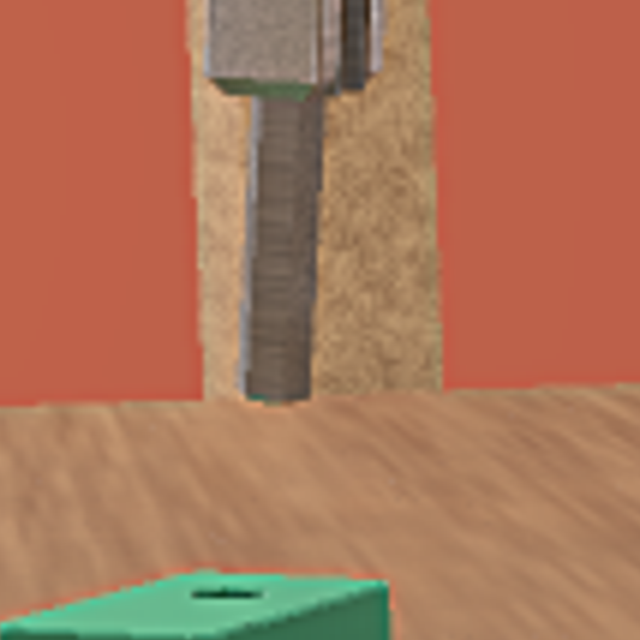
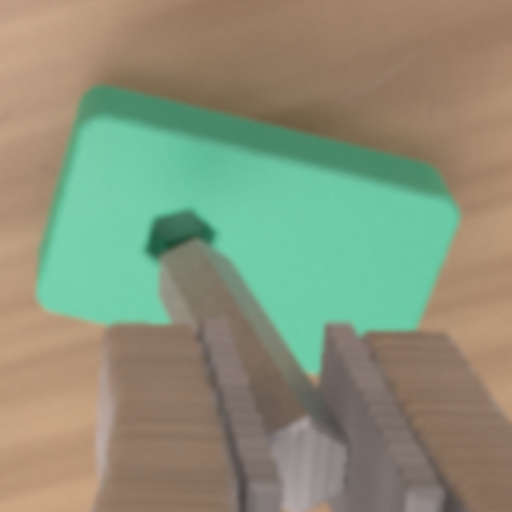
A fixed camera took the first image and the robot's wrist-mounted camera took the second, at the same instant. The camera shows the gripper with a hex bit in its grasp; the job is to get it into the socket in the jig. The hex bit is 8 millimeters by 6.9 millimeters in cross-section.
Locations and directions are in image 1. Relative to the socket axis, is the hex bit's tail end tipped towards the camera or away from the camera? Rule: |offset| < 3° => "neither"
Towards
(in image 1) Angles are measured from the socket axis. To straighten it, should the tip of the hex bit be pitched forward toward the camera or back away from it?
The tip should be pitched forward toward the camera.
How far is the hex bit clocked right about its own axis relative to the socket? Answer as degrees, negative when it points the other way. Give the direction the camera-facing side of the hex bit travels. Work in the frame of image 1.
11
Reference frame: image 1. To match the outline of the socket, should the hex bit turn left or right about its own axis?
Left
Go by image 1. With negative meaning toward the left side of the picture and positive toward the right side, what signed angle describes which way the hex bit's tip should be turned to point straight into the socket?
+5°
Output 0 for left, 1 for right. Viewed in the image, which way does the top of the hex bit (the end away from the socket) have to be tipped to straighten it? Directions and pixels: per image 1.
0
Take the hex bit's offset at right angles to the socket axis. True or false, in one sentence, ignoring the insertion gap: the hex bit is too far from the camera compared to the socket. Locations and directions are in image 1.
False, it is not too far from the camera.
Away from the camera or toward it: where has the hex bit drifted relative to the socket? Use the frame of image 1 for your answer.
Toward it
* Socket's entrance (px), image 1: (229, 592)
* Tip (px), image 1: (272, 397)
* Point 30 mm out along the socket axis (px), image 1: (217, 310)
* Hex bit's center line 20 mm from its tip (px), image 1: (282, 210)
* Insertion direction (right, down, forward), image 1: [0.05, 1.00, 0.03]
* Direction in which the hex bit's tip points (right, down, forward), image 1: [-0.02, 0.99, 0.17]
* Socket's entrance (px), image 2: (181, 242)
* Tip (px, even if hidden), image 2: (192, 274)
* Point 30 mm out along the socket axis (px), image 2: (198, 365)
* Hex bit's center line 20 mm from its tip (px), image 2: (231, 342)
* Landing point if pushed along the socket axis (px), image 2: (181, 197)
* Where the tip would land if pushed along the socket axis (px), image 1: (280, 593)
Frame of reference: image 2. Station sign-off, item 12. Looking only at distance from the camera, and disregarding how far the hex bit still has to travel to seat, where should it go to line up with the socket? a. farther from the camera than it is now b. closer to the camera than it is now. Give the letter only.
a
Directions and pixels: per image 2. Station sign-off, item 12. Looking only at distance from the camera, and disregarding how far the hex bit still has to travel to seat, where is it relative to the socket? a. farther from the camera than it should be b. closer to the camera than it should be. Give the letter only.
b
